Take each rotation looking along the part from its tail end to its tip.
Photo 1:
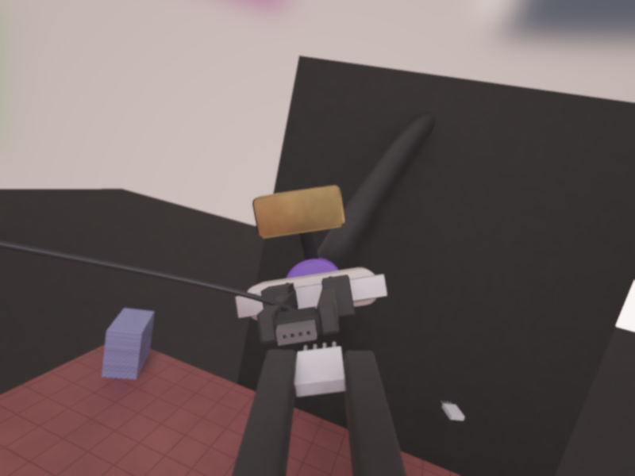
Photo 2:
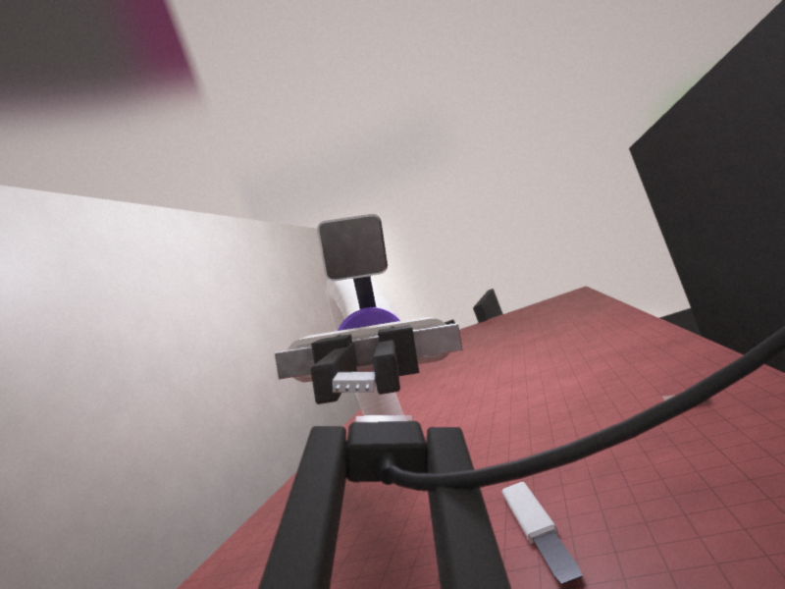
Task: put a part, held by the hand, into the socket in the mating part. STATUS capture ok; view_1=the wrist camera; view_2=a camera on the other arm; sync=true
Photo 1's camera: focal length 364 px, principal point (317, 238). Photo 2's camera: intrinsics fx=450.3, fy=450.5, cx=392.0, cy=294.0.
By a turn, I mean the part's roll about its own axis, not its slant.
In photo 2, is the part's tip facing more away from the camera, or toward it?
Toward
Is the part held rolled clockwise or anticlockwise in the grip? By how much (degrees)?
Anticlockwise, 8.3°
